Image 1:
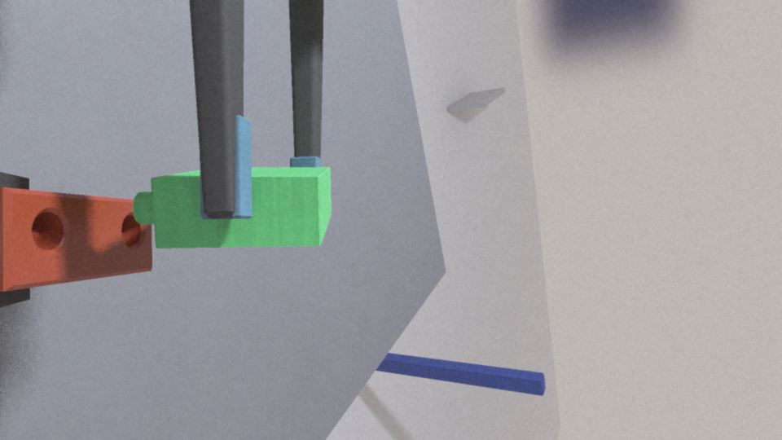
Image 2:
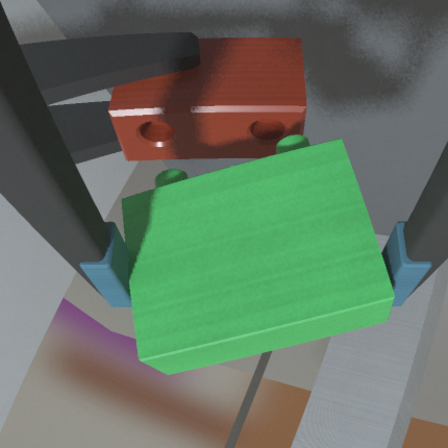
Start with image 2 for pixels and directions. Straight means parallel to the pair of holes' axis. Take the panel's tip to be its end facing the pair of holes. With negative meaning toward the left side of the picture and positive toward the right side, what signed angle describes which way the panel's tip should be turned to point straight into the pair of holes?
+11°
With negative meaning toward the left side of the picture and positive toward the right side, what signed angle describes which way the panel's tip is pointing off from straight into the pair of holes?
-11°
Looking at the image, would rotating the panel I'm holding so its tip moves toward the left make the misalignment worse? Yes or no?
Yes
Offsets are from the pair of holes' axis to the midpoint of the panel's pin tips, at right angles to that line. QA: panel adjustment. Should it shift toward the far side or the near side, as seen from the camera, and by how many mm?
Far side, 8.4 mm
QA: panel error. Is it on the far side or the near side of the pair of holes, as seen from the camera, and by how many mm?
Near side, 8.4 mm
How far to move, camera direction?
8.4 mm away from the camera.
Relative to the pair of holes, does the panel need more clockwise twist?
Yes.
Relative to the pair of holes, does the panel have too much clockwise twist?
No.
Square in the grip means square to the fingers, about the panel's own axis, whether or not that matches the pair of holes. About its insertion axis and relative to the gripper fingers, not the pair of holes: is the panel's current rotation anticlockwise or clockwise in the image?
anticlockwise
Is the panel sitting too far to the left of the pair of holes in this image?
No
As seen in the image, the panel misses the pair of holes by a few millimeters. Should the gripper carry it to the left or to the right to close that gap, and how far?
To the left, 5.3 mm
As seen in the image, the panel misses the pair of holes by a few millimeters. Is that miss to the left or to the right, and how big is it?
To the right, 5.3 mm
